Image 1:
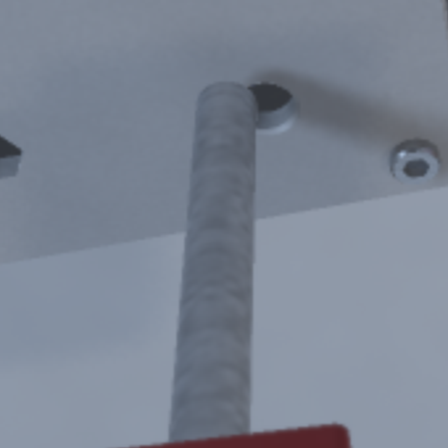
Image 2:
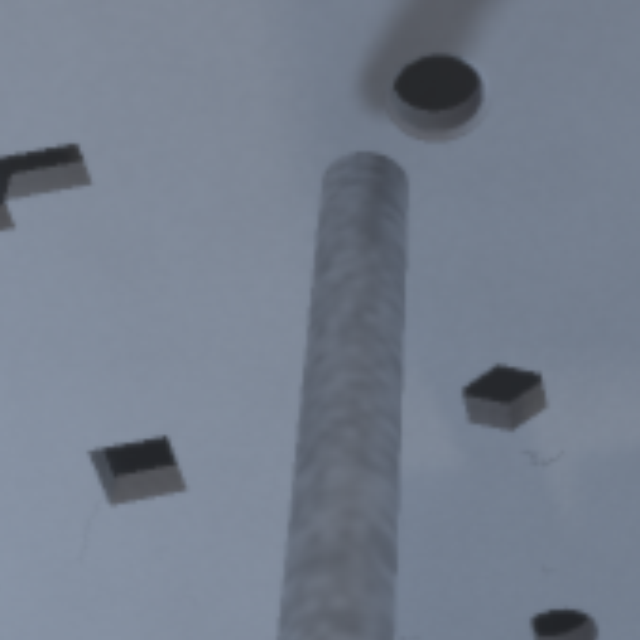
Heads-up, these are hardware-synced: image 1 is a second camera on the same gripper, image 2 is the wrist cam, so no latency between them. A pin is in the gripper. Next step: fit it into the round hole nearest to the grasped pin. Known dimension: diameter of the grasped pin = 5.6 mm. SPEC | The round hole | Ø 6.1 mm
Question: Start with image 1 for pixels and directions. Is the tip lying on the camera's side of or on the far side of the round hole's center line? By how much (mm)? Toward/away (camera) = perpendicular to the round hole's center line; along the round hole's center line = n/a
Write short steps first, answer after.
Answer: Image 1: tip at (226, 101), round hole at (264, 110)
Image 2: tip at (365, 181), round hole at (438, 98)
Let g be the gap along the axis, d the offset away from image 1's camera, and s the offset to the right in image 1
s ≈ -3.6 mm
In image 1 it looks -0.9 mm out along the axis: 0.67 g + 0.74 d + 0.02 s = -0.9
In image 2 it looks -5.2 mm across the axis (right is positive): 0.99 d + 0.1 s = -5.2
Solving: g = 4.2 mm, d = -4.9 mm
Answer: camera's side, 4.9 mm

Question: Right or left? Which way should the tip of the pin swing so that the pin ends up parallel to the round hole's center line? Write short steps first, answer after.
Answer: Tip at (226, 101)
30 mm back along its center line: (213, 353)
If it were straight, that would be at (225, 370)
The difference has a component of 11.4 px left
At about 13.73 px/mm, that's 11.4 / 13.73 = 0.8 mm
Its back end leans asin(0.8 / 30) = 2° that way, so its tip points right
Answer: left

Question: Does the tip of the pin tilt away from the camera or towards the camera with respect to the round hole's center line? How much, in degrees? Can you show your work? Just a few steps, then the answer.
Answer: Tip at (226, 101)
30 mm back along its center line: (213, 353)
If it were straight, that would be at (225, 370)
The difference has a component of 16.1 px towards the camera
At about 8.45 px/mm, that's 16.1 / 8.45 = 1.9 mm
Its back end leans asin(1.9 / 30) = 4° that way, so its tip points away from the camera
Answer: away, 4°
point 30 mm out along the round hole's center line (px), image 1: (273, 362)
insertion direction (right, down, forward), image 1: [-0.12, -0.61, 0.79]
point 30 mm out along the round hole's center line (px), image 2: (472, 415)
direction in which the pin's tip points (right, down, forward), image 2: [-0.09, -0.55, 0.83]
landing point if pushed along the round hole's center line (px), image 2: (364, 144)
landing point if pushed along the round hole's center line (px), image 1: (226, 73)
